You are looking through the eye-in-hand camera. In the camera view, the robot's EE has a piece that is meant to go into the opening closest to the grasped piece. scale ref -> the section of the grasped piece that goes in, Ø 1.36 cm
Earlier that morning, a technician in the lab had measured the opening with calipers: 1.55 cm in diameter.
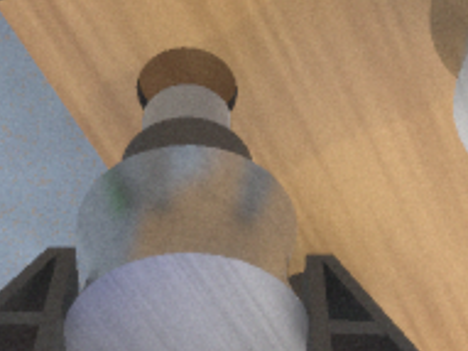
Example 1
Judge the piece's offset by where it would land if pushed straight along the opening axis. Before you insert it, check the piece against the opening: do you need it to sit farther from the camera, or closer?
Closer
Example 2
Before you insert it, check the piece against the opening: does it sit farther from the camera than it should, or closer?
Farther
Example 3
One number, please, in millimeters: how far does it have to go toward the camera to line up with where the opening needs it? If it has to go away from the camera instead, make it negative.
+3.2 mm
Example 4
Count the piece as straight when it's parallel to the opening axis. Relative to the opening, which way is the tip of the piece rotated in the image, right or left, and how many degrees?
Left, 3 degrees
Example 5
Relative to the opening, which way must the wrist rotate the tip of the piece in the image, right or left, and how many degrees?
Right, 3 degrees
